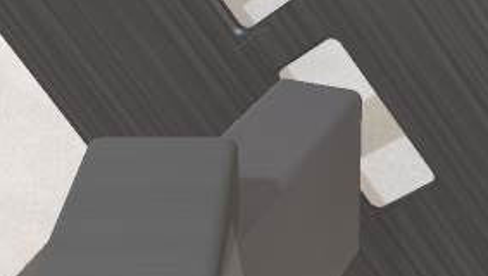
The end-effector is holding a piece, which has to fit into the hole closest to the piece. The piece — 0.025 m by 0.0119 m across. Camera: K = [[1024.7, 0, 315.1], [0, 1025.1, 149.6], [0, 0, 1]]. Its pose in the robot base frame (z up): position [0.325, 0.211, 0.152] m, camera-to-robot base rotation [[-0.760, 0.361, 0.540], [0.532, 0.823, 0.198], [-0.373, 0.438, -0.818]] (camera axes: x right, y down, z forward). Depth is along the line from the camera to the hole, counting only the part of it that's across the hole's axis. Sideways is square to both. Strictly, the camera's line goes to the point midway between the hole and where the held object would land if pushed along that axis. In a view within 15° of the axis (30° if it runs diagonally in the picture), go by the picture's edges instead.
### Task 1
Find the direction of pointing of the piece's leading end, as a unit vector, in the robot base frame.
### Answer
[0.00, 0.00, -1.00]
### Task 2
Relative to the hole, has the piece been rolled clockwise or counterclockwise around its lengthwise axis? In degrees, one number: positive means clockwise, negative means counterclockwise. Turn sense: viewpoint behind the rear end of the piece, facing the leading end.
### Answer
38.9
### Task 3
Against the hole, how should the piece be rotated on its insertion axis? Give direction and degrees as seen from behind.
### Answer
Anticlockwise 38.9°
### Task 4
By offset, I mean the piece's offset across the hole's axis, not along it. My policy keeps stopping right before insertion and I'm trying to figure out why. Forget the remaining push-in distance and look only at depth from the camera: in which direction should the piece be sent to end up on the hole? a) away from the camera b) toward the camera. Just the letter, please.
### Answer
b
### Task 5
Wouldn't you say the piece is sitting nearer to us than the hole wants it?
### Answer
No
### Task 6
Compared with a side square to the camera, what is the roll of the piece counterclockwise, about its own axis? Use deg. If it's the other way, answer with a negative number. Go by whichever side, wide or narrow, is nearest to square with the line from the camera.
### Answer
33.5
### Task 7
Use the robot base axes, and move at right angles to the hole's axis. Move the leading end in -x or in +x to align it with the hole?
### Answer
-x
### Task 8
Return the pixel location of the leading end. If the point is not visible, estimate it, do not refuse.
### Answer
(320, 166)
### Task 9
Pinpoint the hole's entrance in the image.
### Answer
(352, 129)
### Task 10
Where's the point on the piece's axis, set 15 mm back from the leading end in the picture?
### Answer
(275, 220)
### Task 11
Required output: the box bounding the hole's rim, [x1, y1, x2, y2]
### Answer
[270, 36, 437, 216]
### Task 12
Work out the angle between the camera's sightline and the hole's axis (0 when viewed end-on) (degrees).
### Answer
32.9°
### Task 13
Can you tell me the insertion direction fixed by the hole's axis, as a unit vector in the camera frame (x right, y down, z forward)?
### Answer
[0.37, -0.44, 0.82]
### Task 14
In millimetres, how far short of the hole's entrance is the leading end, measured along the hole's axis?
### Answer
10.1 mm
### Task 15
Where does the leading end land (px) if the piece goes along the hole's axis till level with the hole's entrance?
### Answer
(346, 134)
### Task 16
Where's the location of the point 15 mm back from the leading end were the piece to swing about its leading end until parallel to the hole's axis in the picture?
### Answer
(275, 220)
